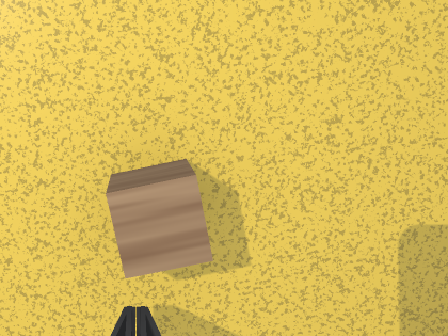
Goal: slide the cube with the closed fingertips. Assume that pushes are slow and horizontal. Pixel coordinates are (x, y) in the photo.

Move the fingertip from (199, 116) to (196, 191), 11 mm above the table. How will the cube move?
It slides, and turns clockwise by about 25° (seen from above).
